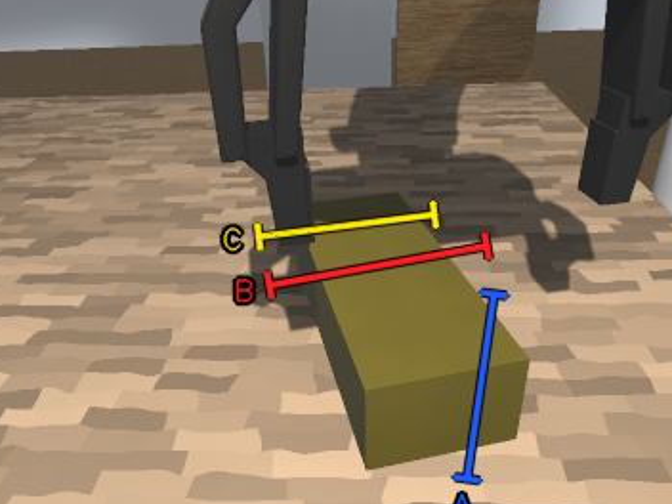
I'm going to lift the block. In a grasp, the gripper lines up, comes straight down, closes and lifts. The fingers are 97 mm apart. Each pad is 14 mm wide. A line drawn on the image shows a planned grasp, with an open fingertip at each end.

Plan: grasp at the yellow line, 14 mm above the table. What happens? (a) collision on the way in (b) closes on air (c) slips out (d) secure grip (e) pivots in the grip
b
